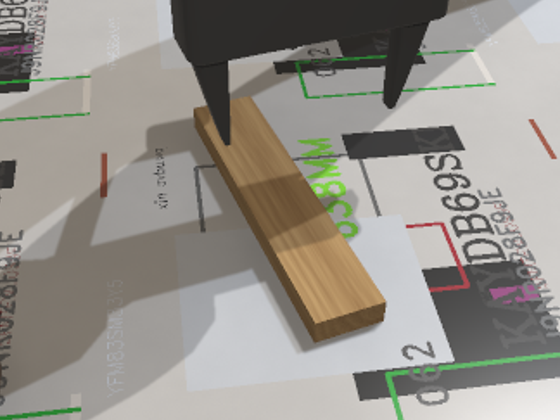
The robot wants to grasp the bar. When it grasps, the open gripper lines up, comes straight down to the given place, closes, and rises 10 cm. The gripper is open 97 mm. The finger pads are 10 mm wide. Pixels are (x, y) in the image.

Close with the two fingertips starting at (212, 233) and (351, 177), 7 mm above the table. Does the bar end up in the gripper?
Yes
